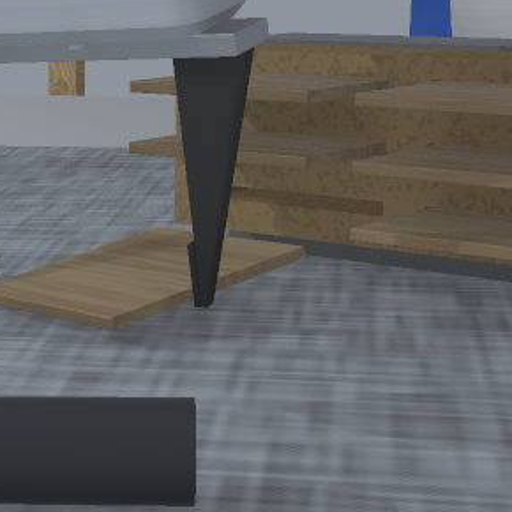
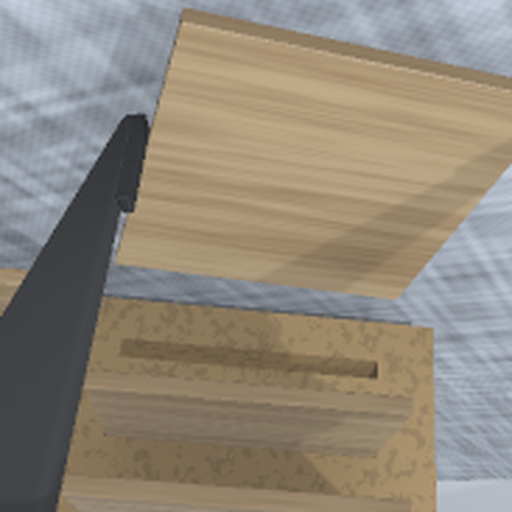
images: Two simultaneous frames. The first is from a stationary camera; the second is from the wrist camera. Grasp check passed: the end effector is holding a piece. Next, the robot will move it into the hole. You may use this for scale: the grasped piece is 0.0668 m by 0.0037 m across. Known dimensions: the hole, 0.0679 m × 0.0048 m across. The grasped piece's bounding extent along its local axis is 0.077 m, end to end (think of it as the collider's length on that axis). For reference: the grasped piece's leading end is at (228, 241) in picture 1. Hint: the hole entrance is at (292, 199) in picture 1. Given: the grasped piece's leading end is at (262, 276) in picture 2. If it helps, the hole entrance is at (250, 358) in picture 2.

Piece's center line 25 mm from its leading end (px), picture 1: (170, 262)
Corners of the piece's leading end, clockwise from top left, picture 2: (116, 249), (394, 286), (396, 300), (114, 264)
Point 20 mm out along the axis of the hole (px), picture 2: (254, 335)
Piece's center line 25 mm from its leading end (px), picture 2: (293, 219)
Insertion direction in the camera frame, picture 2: [-0.12, 0.53, 0.84]
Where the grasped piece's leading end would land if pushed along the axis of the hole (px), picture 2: (254, 325)
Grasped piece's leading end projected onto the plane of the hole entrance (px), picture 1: (291, 225)

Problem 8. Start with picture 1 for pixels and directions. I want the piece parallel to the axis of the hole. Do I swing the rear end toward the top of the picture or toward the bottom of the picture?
Up

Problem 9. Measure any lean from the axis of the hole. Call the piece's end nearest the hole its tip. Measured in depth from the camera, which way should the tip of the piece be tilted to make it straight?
Away from the camera

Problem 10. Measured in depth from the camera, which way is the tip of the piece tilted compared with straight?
Toward the camera

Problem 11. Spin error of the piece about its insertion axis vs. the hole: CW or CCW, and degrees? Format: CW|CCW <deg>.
CCW 3

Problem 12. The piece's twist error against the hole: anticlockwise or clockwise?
The twist error is anticlockwise.

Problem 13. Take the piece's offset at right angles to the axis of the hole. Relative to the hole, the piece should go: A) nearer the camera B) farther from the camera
A

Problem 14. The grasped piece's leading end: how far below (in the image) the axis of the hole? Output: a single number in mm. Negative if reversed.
+8.6
